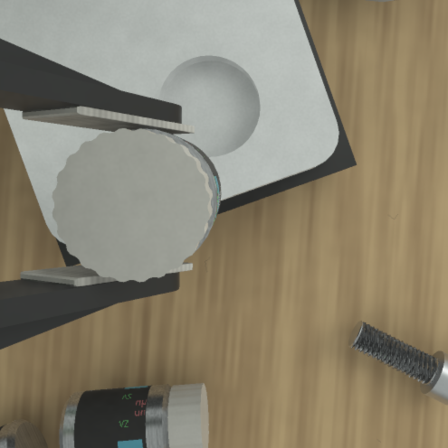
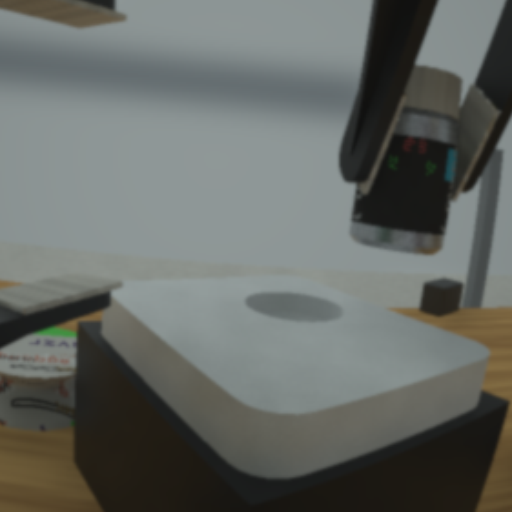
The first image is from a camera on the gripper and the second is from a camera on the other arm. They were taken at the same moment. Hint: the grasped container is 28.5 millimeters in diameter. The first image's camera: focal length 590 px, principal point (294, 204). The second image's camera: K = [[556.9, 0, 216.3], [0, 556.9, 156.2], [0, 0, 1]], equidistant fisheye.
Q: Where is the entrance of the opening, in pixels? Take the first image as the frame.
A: (209, 106)
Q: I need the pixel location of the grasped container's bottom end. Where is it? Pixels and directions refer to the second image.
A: (394, 247)
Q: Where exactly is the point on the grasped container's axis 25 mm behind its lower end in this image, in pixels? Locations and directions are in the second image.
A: (407, 163)
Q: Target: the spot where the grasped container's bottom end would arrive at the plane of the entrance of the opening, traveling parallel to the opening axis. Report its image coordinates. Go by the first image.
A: (178, 192)
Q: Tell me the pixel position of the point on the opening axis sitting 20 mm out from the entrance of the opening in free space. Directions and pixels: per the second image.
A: (303, 240)
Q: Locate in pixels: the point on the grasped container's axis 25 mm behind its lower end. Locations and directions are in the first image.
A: (153, 197)
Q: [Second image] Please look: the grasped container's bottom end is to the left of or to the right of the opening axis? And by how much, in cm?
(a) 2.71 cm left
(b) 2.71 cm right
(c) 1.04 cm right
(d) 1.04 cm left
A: b
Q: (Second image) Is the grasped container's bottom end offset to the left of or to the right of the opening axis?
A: right
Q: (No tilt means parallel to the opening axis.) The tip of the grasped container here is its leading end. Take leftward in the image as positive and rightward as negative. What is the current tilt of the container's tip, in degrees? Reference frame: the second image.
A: 2.1°
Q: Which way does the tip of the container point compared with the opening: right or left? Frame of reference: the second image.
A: Left
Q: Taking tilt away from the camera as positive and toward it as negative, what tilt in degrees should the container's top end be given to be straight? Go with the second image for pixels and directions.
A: -3.8°
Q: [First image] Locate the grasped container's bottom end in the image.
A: (166, 191)
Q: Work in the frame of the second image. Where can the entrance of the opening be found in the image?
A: (294, 305)
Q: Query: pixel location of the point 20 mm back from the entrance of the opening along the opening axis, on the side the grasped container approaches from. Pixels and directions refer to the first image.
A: (202, 94)
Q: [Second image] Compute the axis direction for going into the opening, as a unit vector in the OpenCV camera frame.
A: [-0.10, 0.99, 0.03]
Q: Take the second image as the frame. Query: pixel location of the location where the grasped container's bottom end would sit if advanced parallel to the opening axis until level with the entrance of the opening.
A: (384, 315)
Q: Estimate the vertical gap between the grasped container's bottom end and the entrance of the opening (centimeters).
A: 2.09
